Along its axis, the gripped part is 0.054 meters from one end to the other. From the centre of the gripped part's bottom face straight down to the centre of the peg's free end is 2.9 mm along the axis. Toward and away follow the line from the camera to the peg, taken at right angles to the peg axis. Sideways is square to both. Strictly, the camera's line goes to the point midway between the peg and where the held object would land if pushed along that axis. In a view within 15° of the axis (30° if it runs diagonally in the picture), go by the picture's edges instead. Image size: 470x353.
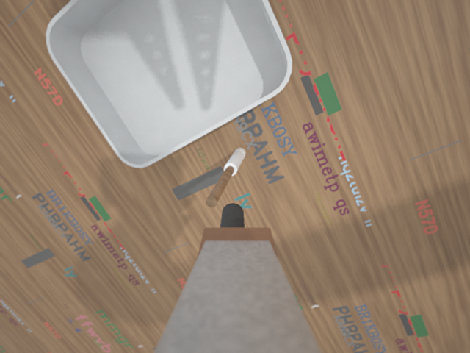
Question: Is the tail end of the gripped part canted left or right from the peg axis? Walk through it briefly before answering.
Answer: Leading end at [232, 212]
10 mm back along its center line: [232, 225]
If it were straight, that would be at [228, 225]
The difference has a component of 3.7 px right
At about 2.61 px/mm, that's 3.7 / 2.61 = 1.4 mm
Its tail end leans asin(1.4 / 10) = 8° that way, so its leading end points left
Answer: Right
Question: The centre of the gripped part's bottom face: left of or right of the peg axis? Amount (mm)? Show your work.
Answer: Leading end at [232, 212], peg at [211, 202]
Gap along the axis ≈ 2.9 mm
Pushed straight on, it lands at [234, 209]
Its miss has a component of 23.7 px right
Scale that way ≈ 2.28 px/mm
Offset = 23.7 / 2.28 = 10.4 mm
Answer: Right, 10.4 mm
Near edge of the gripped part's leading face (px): [237, 203]
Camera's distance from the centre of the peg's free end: 10.2 cm
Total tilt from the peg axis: 9°
